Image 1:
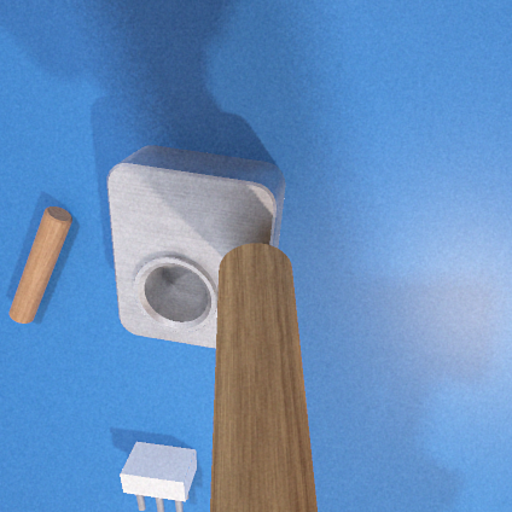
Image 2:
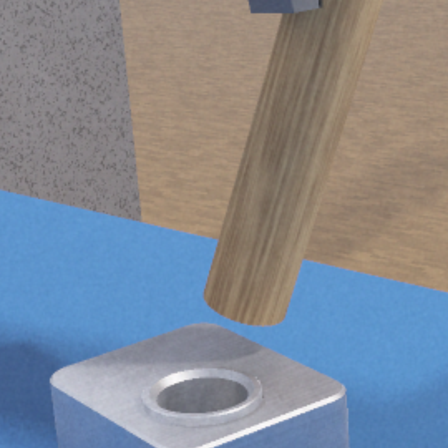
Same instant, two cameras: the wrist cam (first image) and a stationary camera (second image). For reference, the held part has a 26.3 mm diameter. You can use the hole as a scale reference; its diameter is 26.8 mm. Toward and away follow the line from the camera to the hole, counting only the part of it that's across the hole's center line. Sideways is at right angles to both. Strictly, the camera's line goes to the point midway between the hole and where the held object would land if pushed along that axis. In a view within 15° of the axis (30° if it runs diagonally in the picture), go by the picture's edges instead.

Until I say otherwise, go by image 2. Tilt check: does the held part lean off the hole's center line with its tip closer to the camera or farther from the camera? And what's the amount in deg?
farther, 6°
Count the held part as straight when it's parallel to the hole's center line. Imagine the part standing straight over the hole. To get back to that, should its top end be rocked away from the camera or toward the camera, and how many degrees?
Away from the camera, 6 degrees.
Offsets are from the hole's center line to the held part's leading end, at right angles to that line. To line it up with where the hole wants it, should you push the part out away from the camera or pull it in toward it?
Pull in
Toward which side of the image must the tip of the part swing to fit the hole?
Right
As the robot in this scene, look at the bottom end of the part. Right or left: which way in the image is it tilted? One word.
left
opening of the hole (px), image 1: (174, 297)
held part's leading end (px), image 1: (255, 271)
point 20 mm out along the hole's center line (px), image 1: (157, 323)
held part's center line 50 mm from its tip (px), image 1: (259, 390)
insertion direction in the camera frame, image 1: [0.13, -0.54, 0.83]
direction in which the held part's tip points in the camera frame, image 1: [-0.05, -0.76, 0.64]
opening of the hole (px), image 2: (201, 390)
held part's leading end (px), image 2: (244, 304)
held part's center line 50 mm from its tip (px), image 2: (287, 159)
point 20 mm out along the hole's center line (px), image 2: (195, 327)
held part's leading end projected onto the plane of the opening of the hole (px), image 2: (246, 335)
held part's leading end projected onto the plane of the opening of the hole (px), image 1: (260, 258)
